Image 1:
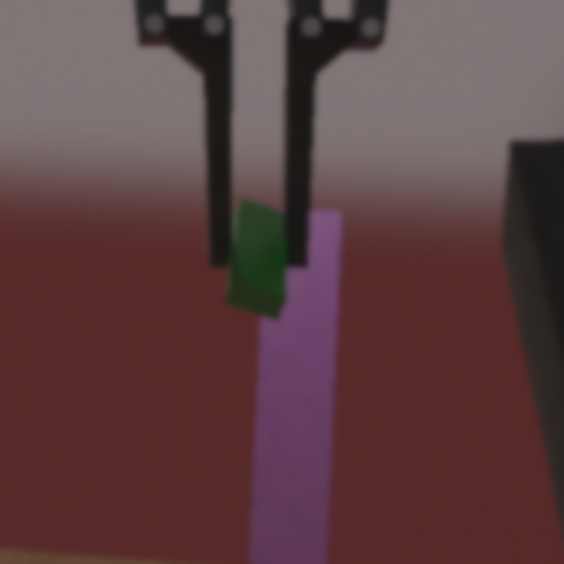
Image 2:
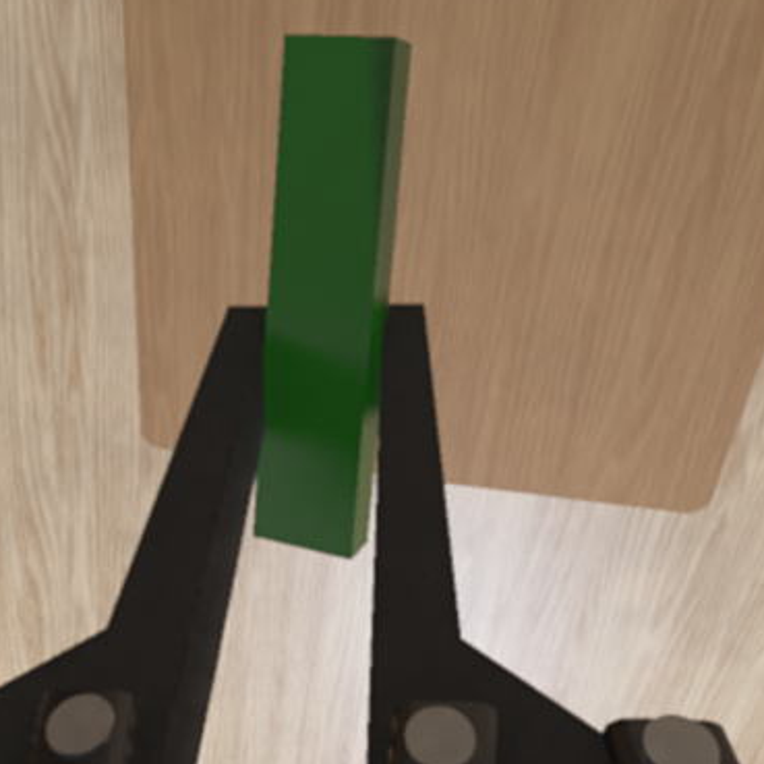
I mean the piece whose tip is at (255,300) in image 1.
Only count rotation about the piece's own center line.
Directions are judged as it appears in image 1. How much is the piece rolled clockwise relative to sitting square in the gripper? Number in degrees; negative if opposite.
16

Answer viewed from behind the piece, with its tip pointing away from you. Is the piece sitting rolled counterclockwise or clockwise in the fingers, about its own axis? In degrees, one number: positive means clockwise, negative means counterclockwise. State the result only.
-16
